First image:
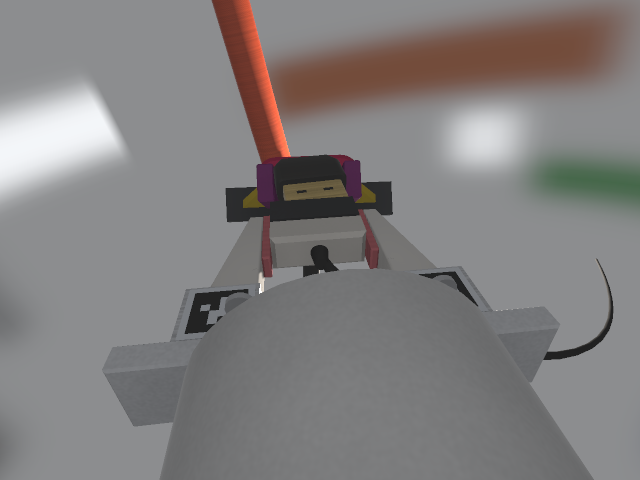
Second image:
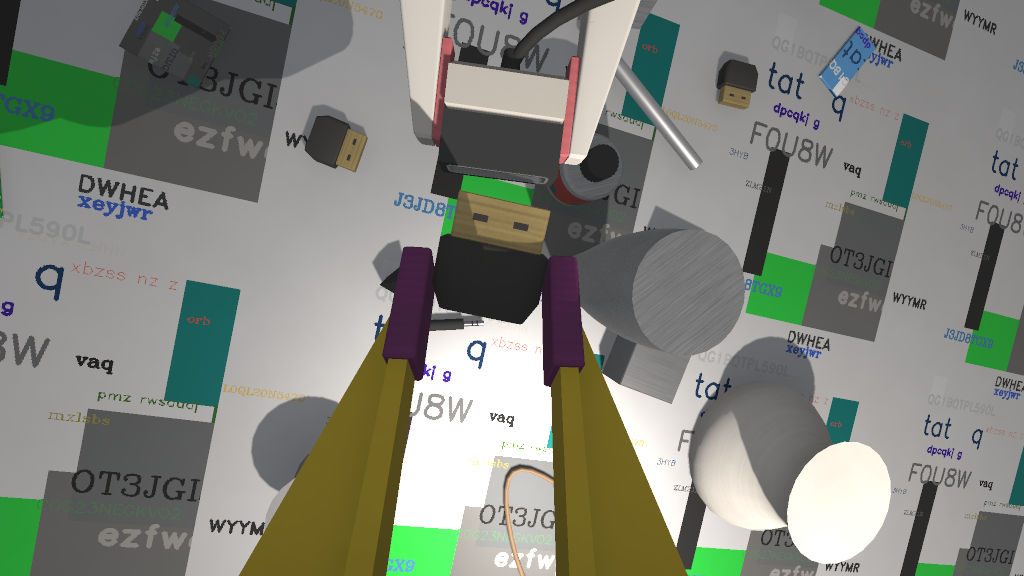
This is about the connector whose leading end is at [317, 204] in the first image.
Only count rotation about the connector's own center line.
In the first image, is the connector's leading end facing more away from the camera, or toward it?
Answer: Toward
